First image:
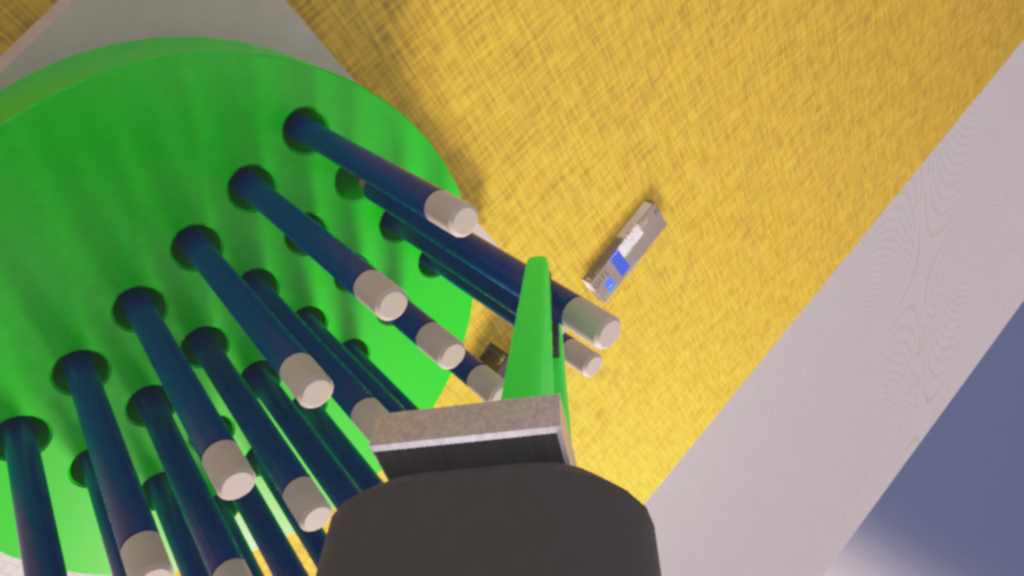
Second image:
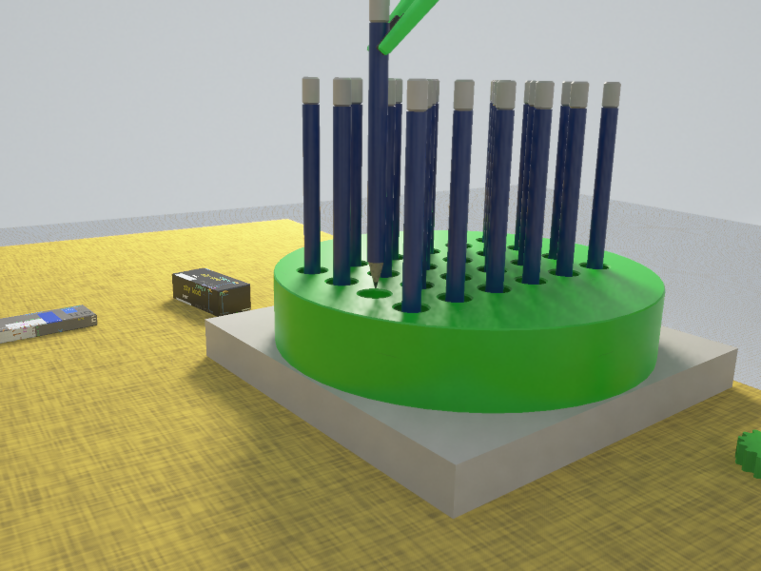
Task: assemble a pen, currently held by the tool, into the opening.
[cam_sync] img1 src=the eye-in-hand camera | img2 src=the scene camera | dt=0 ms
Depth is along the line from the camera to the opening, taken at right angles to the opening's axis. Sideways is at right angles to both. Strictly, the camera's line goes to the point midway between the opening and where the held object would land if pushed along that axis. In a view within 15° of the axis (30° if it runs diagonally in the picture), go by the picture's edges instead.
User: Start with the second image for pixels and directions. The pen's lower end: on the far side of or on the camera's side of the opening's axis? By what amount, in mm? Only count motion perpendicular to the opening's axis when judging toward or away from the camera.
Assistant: camera's side, 1.7 mm
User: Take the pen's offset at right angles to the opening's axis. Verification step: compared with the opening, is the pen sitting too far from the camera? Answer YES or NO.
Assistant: NO
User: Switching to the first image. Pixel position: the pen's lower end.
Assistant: (357, 179)
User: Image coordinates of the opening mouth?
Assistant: (355, 180)
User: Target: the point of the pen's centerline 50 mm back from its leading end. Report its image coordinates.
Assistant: (423, 219)
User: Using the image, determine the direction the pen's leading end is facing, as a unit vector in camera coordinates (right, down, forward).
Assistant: [-0.61, -0.38, 0.69]
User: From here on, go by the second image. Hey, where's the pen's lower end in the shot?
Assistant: (375, 287)
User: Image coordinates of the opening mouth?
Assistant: (374, 293)
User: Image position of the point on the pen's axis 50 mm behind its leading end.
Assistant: (376, 189)
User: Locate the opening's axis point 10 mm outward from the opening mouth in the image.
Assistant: (374, 274)
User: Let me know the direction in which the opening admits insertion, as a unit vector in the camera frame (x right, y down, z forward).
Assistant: [-0.02, 0.96, 0.27]
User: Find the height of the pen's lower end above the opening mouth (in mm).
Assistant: 3.4 mm
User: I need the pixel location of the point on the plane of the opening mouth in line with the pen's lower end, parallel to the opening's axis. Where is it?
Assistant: (375, 294)
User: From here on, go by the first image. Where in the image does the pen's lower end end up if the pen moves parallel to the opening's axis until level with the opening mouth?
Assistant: (354, 176)
